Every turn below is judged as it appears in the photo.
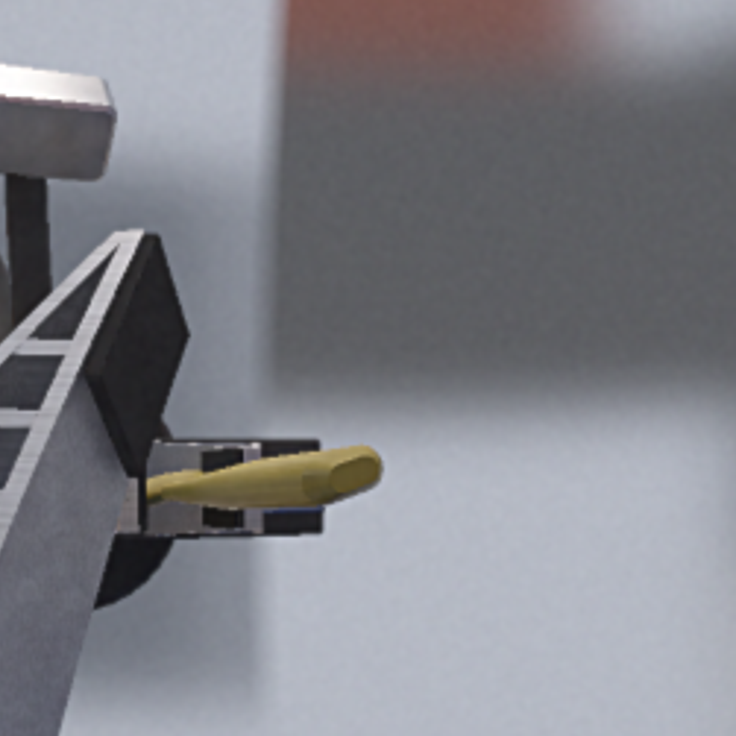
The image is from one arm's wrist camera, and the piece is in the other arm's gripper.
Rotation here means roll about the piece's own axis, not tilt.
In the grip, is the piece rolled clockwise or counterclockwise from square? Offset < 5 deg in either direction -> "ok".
Counterclockwise

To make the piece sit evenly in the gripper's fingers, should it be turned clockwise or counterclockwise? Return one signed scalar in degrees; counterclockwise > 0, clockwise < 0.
-18
